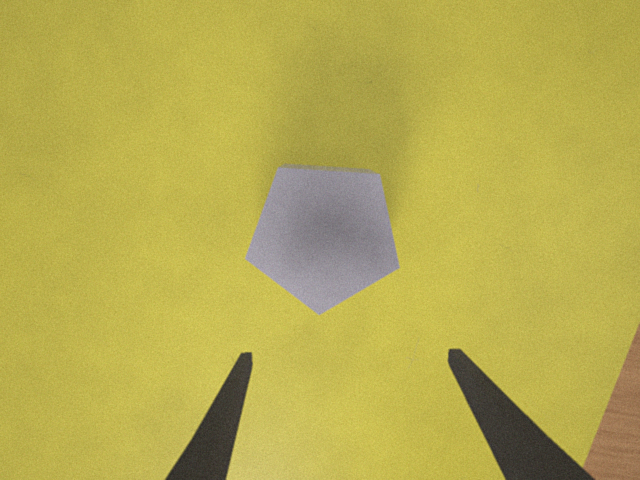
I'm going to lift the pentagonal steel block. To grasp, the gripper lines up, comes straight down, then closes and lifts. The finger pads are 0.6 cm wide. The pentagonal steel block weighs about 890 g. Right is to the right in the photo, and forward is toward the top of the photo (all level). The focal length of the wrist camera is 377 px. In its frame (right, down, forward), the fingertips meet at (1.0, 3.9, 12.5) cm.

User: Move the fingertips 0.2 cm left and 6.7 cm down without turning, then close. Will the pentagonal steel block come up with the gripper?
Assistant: No.

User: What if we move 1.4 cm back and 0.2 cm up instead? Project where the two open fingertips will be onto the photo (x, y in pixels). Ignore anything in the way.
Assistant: (253, 398) and (446, 394)

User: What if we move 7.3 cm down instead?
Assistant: (275, 281) and (400, 279)

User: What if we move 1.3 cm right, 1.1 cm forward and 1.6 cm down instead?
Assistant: (294, 308) and (471, 305)

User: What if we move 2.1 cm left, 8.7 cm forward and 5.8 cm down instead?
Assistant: (217, 99) and (370, 97)
